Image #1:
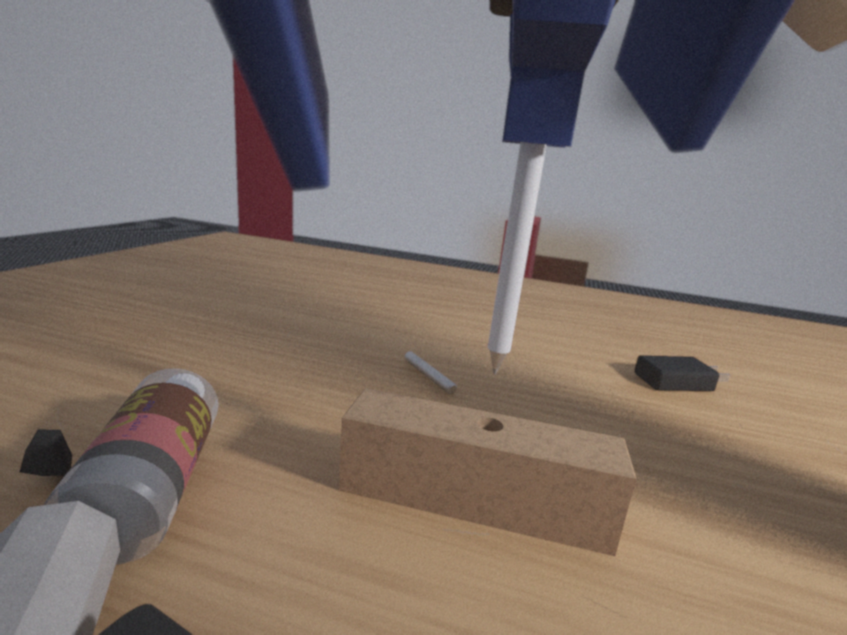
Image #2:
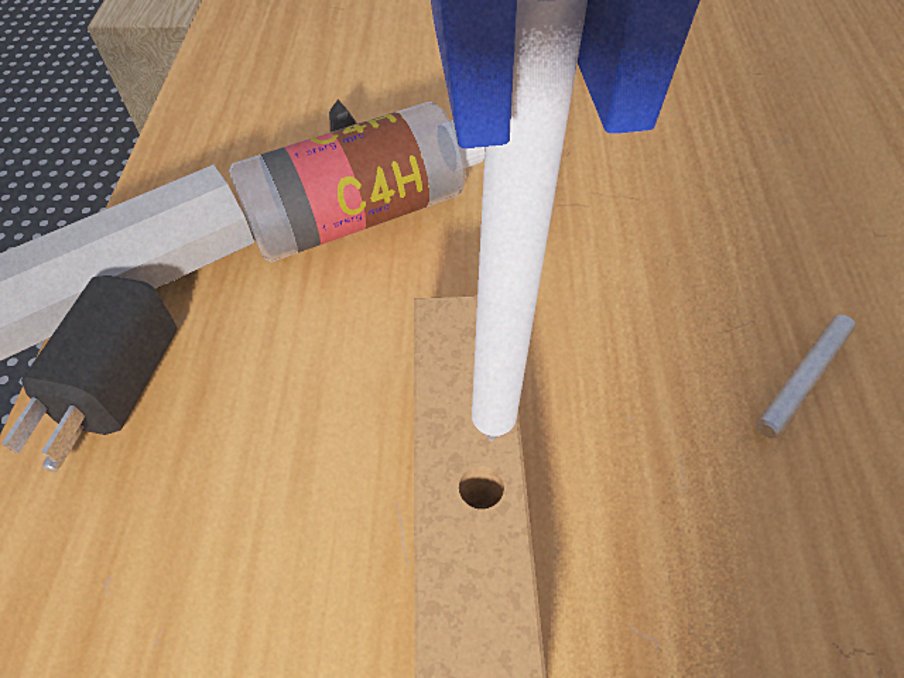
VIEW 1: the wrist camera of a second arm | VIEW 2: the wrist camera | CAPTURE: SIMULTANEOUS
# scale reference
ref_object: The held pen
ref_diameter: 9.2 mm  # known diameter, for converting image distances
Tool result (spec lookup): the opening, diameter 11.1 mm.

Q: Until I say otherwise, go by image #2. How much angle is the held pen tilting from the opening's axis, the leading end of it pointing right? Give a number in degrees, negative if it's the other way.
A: -1

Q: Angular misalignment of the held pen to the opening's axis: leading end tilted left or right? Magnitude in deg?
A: left, 1°

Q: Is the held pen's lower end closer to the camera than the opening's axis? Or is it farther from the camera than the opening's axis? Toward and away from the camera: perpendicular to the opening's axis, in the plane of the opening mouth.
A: farther

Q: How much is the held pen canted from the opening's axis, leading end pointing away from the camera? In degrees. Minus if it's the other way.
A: 1
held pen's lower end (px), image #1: (494, 373)
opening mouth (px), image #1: (490, 424)
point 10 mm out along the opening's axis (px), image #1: (493, 403)
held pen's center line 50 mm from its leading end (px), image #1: (514, 255)
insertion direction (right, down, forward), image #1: [-0.09, 0.95, 0.31]
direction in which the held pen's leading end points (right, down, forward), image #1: [-0.11, 0.95, 0.30]
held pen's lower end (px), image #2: (491, 439)
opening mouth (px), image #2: (481, 487)
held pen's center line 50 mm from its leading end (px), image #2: (506, 298)
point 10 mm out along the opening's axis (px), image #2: (481, 470)
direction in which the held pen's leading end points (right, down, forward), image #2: [0.00, 0.56, 0.83]
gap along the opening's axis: 22.4 mm
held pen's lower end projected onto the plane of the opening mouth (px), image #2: (489, 481)
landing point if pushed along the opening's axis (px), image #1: (487, 421)

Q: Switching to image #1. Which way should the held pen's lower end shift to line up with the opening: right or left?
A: right

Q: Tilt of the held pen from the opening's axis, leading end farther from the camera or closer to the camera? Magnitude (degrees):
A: closer, 1°

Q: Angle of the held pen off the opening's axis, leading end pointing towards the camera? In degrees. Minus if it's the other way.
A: 1
